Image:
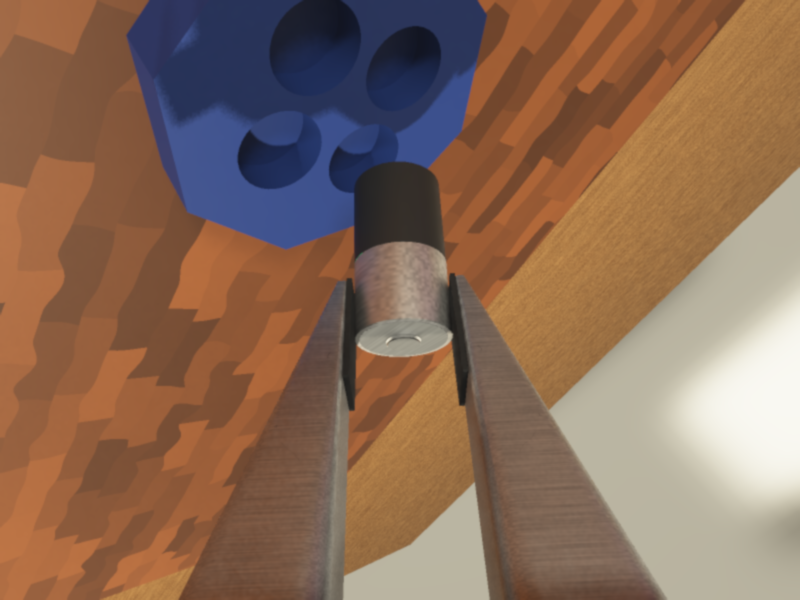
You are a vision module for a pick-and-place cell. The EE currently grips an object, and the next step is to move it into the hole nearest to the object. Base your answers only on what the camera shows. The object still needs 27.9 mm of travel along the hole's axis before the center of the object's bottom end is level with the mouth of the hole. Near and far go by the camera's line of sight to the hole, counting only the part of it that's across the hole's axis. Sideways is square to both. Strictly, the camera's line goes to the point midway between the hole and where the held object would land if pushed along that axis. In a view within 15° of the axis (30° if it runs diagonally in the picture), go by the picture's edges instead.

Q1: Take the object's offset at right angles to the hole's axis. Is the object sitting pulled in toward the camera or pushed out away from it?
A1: Pulled in toward the camera, 11.3 mm.
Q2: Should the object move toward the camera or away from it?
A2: away
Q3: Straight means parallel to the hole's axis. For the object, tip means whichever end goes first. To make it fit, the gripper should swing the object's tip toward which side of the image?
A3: Left
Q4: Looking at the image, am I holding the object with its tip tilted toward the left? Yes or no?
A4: No
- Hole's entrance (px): [364, 160]
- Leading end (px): [396, 188]
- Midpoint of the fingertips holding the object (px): [401, 294]
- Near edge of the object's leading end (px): [377, 163]
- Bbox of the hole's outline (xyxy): [328, 124, 398, 192]
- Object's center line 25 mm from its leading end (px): [399, 258]
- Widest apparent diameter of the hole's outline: 80 px
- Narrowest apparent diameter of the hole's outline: 55 px
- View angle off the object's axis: 52.0°
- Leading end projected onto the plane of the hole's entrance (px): [352, 139]
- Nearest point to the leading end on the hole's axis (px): [407, 208]
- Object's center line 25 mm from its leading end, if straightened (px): [442, 241]
